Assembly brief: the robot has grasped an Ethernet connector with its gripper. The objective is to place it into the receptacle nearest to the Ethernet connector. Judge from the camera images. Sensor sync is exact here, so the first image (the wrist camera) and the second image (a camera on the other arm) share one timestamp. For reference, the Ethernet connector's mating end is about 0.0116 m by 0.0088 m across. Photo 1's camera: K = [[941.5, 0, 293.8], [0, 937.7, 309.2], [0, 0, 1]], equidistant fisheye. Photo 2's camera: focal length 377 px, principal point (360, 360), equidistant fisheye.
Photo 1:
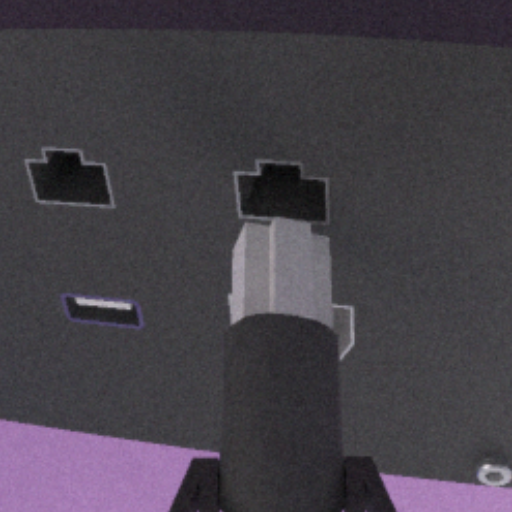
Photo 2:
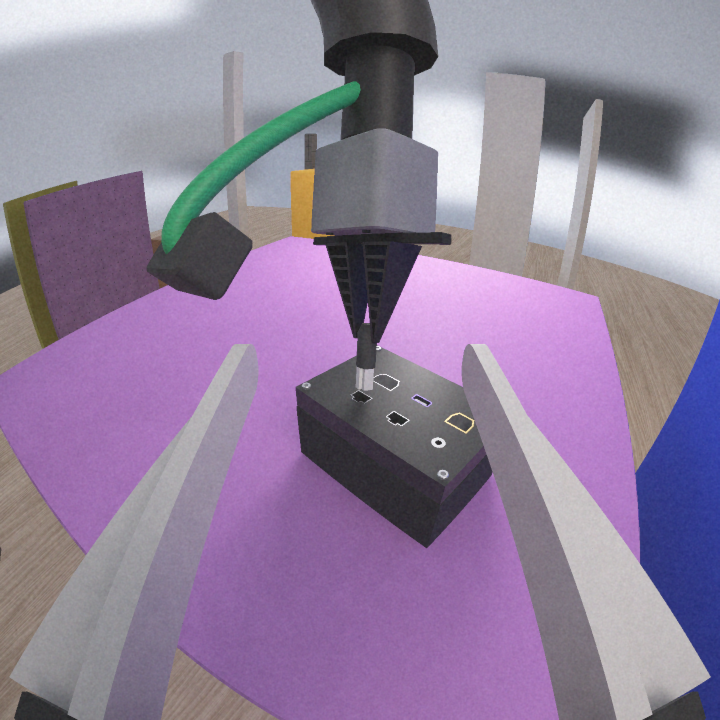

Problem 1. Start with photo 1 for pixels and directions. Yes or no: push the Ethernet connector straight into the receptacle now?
No. Tilt the Ethernet connector's tail end 15° to the left and 10° nearer to the camera, pivoting on its tip. Turn it 22° anticlockwise, as seen from its tail end. Shift the Ethernet connector 2 mm to the left and 3 mm nearer to the camera. Then guide it straight in.
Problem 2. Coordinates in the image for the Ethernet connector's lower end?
(280, 242)
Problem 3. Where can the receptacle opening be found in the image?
(282, 198)
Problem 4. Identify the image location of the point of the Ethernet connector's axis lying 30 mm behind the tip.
(281, 445)
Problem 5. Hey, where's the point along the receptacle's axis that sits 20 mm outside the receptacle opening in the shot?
(247, 295)
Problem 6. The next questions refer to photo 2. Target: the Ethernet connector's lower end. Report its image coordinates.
(364, 387)
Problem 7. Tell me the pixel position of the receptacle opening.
(361, 396)
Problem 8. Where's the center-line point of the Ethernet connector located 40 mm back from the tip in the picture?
(367, 329)
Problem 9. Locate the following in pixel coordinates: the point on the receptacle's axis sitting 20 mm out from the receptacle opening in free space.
(362, 372)
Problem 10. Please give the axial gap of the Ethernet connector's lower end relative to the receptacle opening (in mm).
5 mm
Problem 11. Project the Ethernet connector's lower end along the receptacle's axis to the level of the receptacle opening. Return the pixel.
(364, 394)
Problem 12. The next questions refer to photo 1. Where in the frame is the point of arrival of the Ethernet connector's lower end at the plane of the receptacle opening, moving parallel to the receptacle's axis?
(288, 218)
